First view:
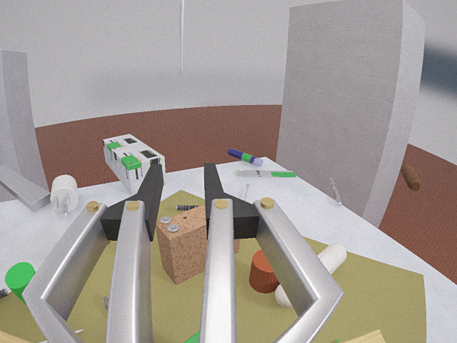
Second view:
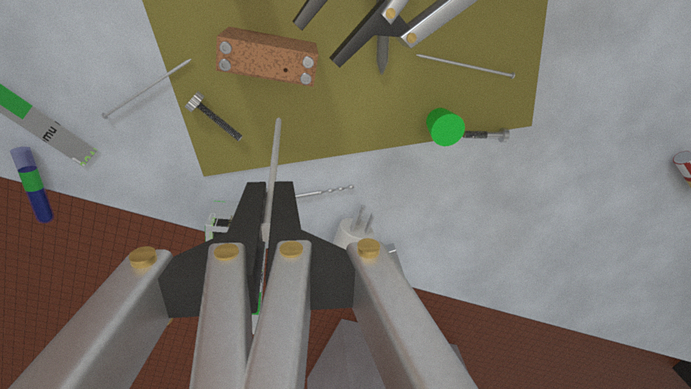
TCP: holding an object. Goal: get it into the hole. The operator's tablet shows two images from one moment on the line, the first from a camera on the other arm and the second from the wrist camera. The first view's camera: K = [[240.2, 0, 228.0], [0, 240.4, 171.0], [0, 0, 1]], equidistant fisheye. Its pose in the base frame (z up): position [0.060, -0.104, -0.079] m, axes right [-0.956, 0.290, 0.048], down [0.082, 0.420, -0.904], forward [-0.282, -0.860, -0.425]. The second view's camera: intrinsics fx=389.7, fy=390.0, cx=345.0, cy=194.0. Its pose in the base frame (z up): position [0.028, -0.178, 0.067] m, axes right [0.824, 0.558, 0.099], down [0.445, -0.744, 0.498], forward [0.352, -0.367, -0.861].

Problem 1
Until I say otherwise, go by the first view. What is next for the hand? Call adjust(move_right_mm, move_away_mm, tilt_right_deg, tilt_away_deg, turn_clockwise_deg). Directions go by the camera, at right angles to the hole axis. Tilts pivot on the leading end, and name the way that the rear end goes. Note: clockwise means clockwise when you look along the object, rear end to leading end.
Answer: adjust(0.0, 0.5, 1, -1, 0)

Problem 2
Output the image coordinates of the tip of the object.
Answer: [181, 75]

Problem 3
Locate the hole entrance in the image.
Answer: [184, 217]

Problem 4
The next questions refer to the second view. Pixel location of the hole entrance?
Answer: [285, 70]

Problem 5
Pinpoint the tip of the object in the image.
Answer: [279, 117]

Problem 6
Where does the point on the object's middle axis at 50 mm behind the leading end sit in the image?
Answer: [272, 178]

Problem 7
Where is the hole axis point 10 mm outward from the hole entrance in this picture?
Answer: [284, 74]

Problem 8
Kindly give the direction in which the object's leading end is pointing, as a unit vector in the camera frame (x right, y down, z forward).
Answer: [-0.11, -0.52, 0.85]

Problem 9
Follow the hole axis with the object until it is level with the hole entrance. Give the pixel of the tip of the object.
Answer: [286, 69]

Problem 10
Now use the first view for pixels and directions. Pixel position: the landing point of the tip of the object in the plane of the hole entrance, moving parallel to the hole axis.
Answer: [184, 217]
